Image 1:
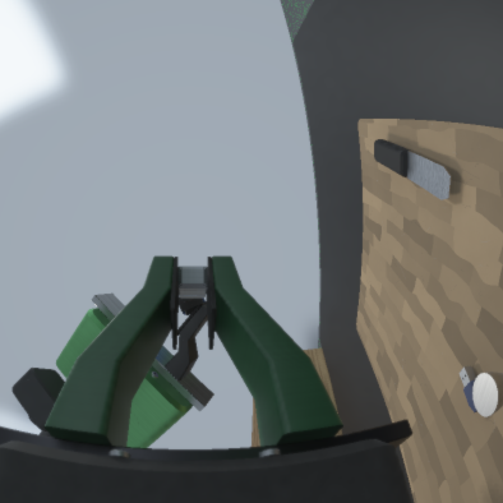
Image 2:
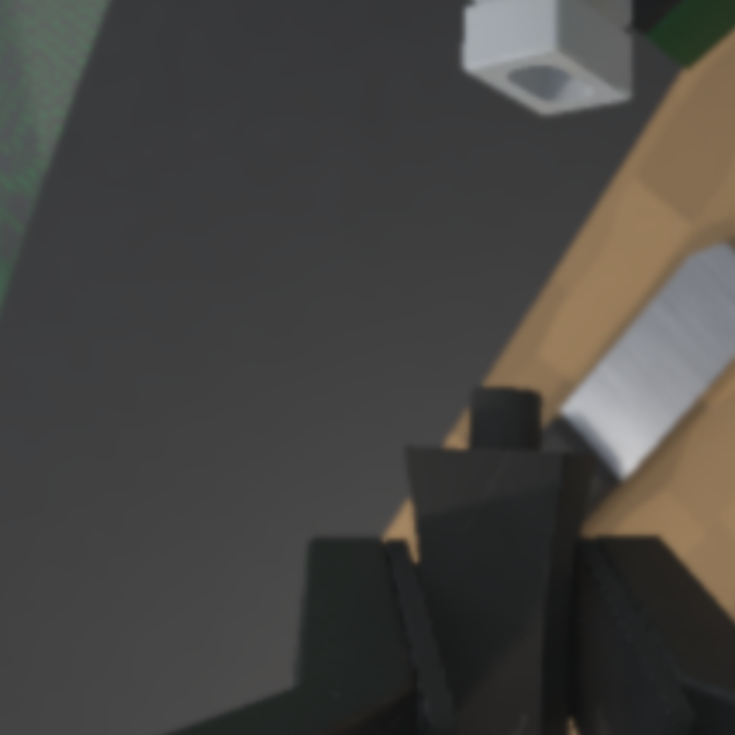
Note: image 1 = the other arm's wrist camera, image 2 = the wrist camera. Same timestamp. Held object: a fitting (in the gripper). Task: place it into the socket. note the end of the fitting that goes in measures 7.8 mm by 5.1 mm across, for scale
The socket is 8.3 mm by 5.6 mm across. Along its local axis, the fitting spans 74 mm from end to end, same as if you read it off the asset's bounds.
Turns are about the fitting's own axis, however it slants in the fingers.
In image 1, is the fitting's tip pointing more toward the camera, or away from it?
toward

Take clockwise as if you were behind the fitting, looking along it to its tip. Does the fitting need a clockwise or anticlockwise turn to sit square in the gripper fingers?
clockwise

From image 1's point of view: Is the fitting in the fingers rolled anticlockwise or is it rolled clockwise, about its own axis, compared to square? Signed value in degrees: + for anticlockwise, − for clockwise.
-25

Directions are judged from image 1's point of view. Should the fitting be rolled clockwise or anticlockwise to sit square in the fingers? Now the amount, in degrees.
anticlockwise, 25°
